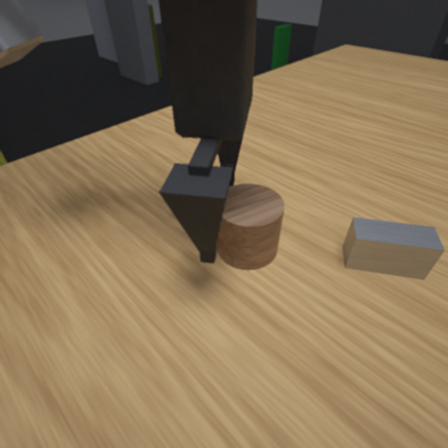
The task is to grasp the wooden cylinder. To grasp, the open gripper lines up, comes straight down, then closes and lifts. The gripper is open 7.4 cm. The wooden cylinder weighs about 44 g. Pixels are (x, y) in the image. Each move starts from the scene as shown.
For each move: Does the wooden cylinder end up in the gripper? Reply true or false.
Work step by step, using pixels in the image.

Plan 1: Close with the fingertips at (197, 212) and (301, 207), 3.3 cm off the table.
Way in: clear.
The fingers overlap it by 0.9 cm from their tips.
Width at the pads: 4.6 cm
Once gripped, the pads press on it head-on.
Weight: about 44 g
Center of mass: (248, 226), 0.3 cm horizontally from the middle of where it's gripped
The pads can hold that.
Answer: true

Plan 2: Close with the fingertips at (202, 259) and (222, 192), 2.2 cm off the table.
Way in: clear.
The fingers overlap it by 2.1 cm from their tips.
They meet a corner or a slope.
That's too steep for friction to hold.
Answer: false

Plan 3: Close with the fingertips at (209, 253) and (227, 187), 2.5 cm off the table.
Way in: clear.
The fingers overlap it by 1.7 cm from their tips.
They meet a corner or a slope.
That's too steep for friction to hold.
Answer: false

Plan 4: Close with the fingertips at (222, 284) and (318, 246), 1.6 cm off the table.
Way in: clear.
Between the pads: nothing. They close 0.8 cm to the side of it.
Answer: false

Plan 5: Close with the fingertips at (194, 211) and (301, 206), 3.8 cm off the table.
Way in: clear.
The fingers overlap it by 0.5 cm from their tips.
Width at the pads: 4.6 cm
Once gripped, the pads press on it head-on.
Weight: about 44 g
Center of mass: (248, 226), 0.0 cm horizontally from the middle of where it's gripped
The pads can hold that.
Answer: true
